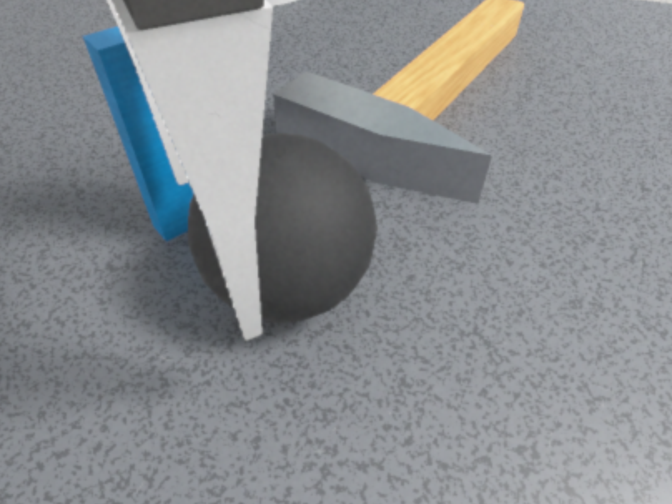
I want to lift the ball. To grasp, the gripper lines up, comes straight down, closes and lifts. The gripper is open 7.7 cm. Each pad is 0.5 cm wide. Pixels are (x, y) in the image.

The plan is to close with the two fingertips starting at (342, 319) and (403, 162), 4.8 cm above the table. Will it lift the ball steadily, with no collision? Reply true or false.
false
